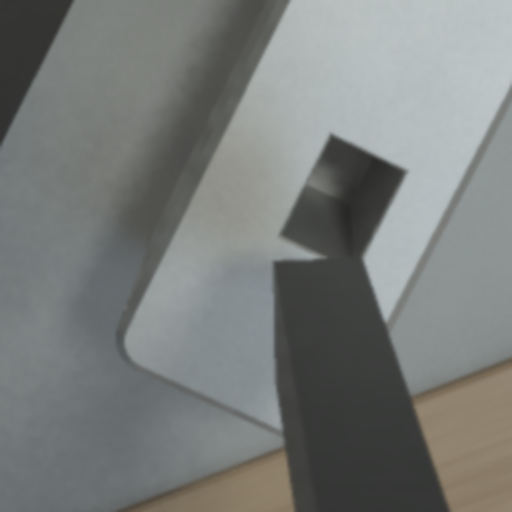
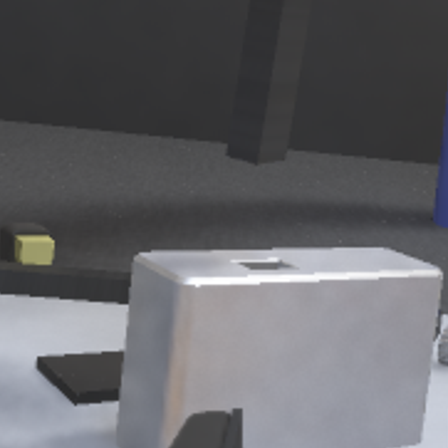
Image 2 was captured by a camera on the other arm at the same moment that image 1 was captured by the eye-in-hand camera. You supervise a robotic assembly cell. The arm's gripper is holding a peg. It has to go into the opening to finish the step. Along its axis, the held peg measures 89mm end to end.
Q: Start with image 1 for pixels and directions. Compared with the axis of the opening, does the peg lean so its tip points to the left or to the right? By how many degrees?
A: left, 4.7°
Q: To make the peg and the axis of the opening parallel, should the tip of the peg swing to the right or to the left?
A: right
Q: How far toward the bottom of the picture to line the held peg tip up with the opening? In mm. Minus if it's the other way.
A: -5.8
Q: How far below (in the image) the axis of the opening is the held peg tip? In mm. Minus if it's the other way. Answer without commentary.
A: 5.8
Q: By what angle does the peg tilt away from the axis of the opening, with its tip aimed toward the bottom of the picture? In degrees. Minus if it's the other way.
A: -2.3
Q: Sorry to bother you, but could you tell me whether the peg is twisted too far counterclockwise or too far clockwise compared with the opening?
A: Counterclockwise
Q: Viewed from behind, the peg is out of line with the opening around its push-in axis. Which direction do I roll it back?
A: Clockwise
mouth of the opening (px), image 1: (342, 204)
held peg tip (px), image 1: (318, 317)
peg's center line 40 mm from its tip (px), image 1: (355, 476)
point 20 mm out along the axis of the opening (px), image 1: (344, 246)
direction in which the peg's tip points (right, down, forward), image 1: [-0.13, -0.26, 0.96]
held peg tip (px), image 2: (255, 159)
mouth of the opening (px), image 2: (265, 264)
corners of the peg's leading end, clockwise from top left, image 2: (225, 156), (254, 152), (285, 161), (257, 165)
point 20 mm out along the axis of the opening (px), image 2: (274, 188)
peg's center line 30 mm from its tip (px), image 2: (274, 42)
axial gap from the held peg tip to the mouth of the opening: 27.5 mm
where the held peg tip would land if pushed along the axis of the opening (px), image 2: (244, 264)
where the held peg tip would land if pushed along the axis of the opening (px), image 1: (318, 250)
